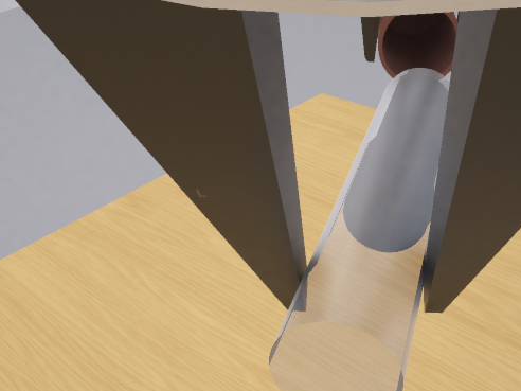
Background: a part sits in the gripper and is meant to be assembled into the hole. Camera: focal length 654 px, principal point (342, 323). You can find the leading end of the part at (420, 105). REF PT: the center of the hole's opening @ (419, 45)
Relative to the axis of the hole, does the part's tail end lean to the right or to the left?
left
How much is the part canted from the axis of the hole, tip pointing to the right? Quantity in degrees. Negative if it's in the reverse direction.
+10.0
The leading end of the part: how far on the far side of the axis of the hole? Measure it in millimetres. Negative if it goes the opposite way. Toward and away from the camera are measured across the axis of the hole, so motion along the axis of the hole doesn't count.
+7.9
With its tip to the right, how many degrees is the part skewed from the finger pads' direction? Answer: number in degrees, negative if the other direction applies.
+10.2
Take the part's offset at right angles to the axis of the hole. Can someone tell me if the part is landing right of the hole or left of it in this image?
It's landing left of it.
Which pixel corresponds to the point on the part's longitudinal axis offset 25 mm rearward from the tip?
(407, 144)
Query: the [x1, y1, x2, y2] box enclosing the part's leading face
[386, 70, 454, 137]
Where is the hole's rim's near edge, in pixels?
(413, 6)
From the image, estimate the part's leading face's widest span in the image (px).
69
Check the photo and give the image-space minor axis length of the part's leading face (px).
67
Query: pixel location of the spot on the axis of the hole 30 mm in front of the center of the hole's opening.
(426, 81)
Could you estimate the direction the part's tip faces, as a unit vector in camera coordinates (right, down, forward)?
[0.21, -0.63, 0.75]
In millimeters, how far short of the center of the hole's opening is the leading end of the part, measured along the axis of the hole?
24.4 mm
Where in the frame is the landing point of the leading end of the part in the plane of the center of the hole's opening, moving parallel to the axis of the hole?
(415, 74)
